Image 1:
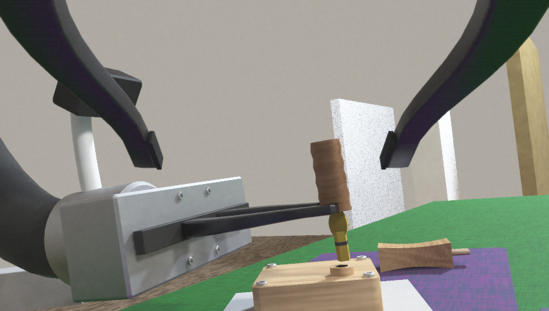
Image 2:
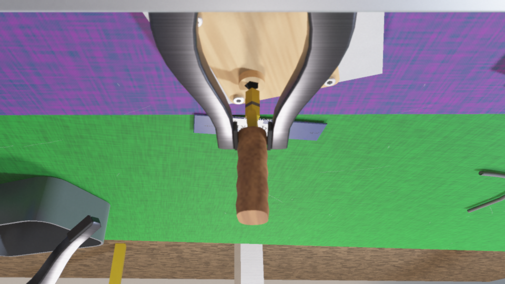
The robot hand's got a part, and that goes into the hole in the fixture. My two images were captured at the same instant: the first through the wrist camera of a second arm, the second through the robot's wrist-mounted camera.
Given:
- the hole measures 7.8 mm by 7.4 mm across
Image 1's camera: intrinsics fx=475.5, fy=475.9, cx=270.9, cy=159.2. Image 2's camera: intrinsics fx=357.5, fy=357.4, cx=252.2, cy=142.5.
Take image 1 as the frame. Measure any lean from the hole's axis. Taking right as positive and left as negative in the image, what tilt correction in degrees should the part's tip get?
-3°
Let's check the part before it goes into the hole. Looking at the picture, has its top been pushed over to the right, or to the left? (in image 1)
Left
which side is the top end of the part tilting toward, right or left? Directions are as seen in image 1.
left
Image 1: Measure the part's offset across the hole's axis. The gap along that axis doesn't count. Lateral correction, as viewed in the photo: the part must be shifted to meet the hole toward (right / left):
Left
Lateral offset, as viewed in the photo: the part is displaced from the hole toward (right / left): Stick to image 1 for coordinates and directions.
Right
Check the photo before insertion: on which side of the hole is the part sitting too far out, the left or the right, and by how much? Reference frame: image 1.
The right, 1.8 mm
